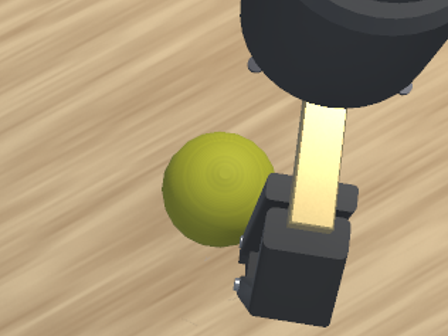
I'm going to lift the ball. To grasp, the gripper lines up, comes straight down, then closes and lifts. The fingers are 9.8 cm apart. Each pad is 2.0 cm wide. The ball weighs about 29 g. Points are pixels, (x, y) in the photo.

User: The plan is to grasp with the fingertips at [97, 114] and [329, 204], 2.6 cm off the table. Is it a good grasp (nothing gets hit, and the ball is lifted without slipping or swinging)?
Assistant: Yes.
